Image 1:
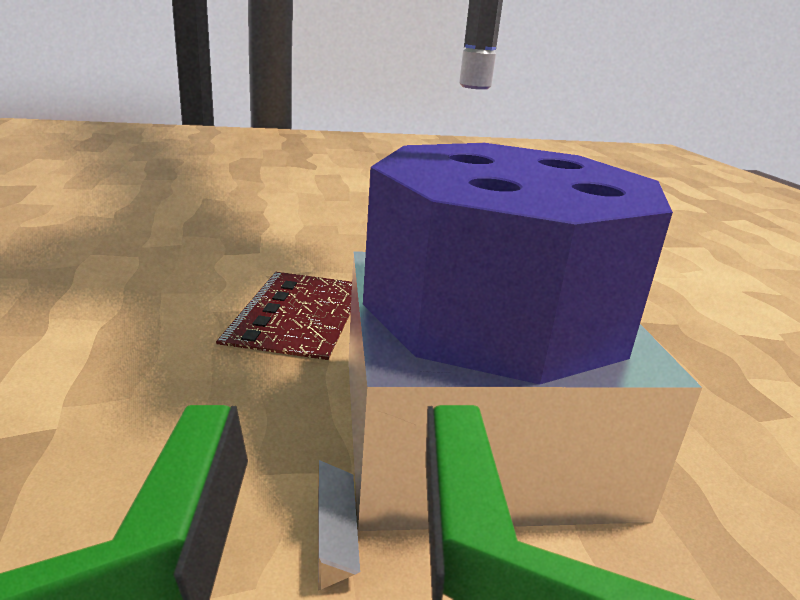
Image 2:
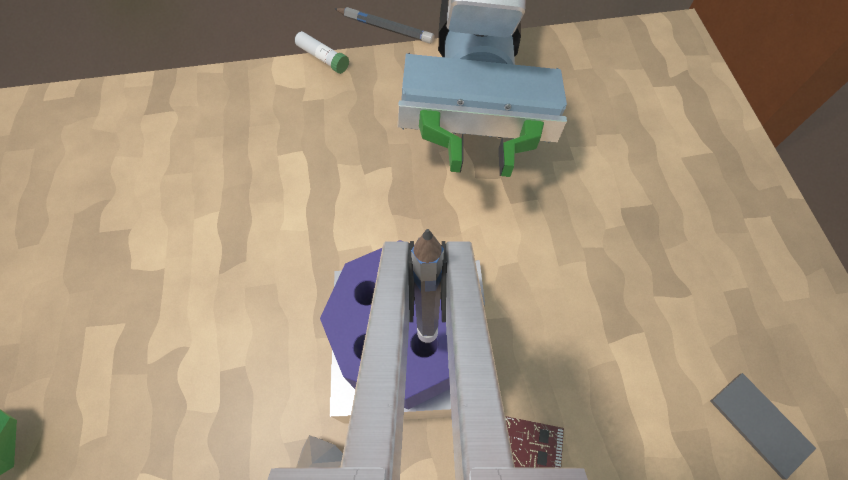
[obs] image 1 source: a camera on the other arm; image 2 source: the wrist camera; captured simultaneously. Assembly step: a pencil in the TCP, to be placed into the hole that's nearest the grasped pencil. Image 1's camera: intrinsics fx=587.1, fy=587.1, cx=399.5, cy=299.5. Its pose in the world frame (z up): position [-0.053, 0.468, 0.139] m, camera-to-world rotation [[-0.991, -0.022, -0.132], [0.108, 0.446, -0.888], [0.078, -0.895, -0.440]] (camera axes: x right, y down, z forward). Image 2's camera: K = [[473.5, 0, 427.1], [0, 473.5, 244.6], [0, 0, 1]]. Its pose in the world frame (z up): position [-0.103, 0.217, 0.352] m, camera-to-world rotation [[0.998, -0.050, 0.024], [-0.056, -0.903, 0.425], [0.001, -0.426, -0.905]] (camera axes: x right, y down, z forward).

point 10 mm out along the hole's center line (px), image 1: [475, 127]

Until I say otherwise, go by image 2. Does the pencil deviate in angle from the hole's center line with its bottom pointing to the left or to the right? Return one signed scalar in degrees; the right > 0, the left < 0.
0
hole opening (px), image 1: [471, 158]
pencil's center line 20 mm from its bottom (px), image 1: [484, 16]
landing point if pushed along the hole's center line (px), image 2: [427, 343]
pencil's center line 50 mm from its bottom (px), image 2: [427, 301]
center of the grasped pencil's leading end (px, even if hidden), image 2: [427, 333]
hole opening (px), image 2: [424, 343]

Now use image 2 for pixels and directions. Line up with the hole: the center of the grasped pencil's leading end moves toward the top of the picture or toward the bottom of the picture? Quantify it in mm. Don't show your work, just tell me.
down, 0.1 mm
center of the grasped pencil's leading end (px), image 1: [474, 87]
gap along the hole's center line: 22.0 mm
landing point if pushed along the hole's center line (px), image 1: [466, 158]
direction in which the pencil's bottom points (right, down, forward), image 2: [0.00, 0.43, 0.90]

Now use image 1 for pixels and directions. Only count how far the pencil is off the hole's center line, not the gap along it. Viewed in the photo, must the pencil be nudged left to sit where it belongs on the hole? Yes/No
No

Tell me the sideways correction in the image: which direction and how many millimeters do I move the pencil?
Right, 1.7 mm
